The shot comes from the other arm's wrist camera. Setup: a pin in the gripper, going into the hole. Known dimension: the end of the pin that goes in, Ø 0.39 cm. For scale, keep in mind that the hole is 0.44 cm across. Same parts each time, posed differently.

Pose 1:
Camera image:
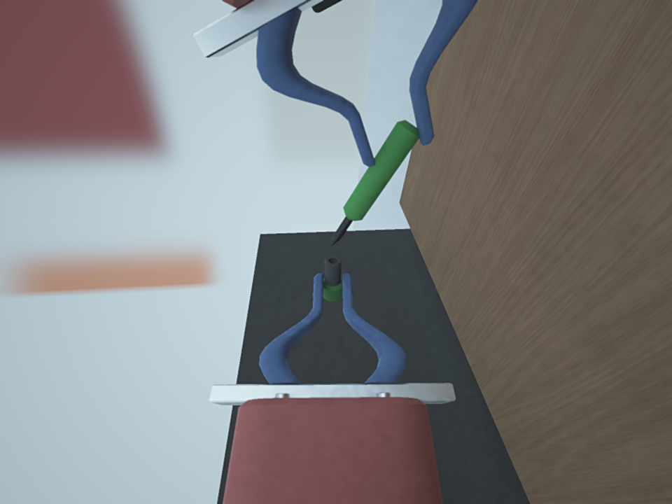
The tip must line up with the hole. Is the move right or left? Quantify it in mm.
Right, 0.8 mm
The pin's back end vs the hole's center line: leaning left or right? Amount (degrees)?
Right, 29°
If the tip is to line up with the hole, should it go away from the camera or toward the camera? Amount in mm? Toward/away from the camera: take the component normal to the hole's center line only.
Toward, 1.9 mm
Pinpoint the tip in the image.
[331, 245]
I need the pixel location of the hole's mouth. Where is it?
[332, 260]
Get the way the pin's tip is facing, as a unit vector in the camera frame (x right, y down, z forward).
[-0.49, 0.72, 0.49]

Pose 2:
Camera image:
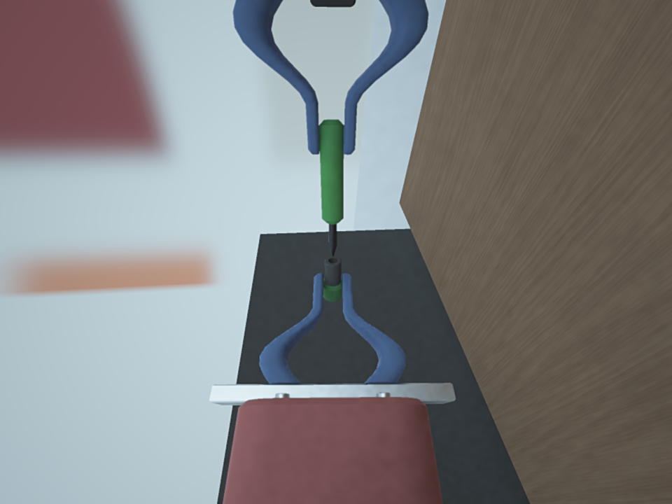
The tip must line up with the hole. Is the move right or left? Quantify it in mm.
Left, 0.1 mm
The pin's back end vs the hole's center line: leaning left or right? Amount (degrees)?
Left, 1°
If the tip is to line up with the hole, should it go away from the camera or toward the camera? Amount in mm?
Toward, 3.0 mm
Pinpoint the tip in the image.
[333, 256]
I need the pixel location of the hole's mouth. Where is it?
[332, 260]
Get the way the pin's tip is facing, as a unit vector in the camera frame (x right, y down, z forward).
[0.01, 0.91, 0.42]

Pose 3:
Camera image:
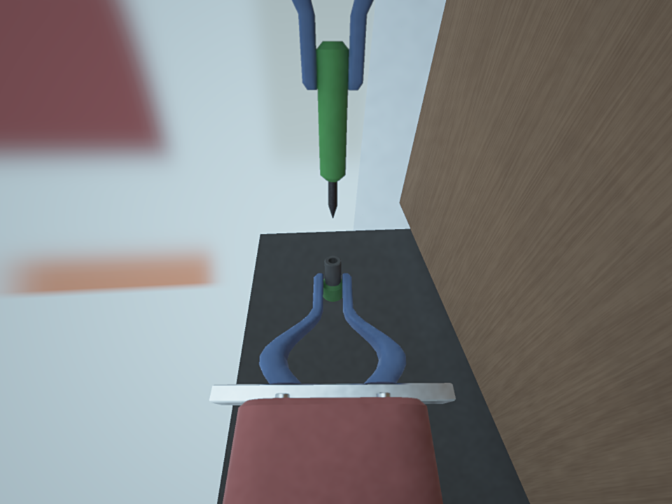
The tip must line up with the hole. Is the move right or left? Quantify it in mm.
0.0 mm
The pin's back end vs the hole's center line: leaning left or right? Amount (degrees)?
0°
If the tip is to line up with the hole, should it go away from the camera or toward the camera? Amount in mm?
0.0 mm
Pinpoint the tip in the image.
[332, 218]
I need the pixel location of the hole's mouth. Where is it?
[332, 260]
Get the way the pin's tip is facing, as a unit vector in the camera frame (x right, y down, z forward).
[-0.01, 0.80, 0.60]

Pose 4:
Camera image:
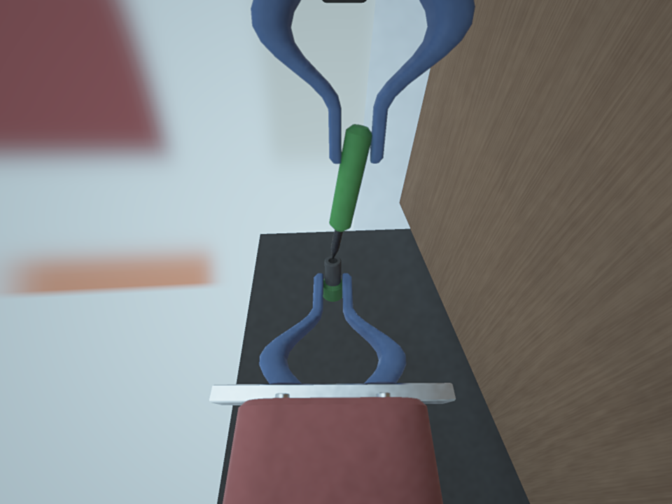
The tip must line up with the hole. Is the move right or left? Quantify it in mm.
0.0 mm
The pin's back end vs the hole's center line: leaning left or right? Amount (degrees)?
Right, 9°
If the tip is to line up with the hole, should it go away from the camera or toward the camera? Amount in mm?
Toward, 1.3 mm
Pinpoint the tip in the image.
[332, 258]
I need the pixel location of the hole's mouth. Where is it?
[332, 260]
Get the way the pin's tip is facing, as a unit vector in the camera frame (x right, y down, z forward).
[-0.17, 0.80, 0.58]
